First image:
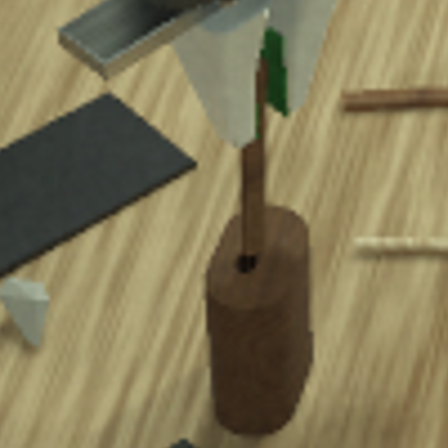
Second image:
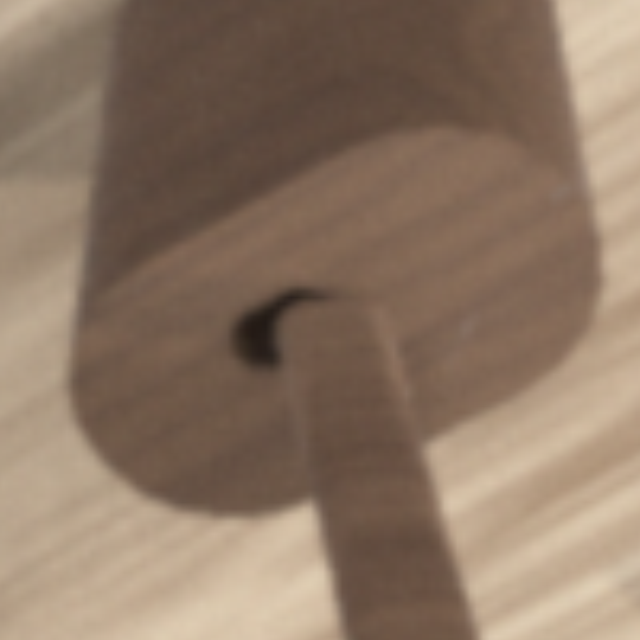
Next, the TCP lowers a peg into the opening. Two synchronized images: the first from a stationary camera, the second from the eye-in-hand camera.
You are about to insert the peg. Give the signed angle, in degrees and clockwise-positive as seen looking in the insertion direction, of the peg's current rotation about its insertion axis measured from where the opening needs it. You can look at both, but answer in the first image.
+31°
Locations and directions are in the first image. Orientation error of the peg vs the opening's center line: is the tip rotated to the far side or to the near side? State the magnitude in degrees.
Near side, 7 deg
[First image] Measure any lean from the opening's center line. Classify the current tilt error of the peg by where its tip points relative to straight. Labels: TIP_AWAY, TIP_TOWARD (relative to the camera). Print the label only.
TIP_TOWARD
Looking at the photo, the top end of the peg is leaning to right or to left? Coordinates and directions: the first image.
right
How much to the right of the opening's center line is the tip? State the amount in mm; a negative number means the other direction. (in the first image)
2
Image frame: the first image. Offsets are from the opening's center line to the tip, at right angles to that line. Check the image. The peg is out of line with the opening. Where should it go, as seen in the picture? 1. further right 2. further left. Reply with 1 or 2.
2
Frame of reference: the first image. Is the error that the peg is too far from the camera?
Yes
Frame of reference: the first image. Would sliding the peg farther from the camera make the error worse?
Yes
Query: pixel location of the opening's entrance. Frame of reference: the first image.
[246, 261]
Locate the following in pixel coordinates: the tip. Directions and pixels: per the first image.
[253, 248]
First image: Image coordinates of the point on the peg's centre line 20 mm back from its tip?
[253, 186]
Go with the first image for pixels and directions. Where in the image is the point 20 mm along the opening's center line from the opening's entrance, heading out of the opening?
[244, 206]
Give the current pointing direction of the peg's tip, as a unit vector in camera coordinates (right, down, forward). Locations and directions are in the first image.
[-0.03, 0.85, 0.53]
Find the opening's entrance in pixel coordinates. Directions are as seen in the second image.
[282, 331]
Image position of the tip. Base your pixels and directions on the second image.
[332, 329]
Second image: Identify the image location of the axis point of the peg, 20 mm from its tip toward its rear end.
[372, 485]
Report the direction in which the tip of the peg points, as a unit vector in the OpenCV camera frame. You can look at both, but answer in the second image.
[-0.16, -0.48, 0.86]
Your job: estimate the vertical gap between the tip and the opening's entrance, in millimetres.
2 mm
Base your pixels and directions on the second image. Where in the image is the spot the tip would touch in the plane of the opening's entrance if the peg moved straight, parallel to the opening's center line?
[332, 315]
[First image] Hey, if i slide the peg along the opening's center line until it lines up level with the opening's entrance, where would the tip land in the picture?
[253, 252]
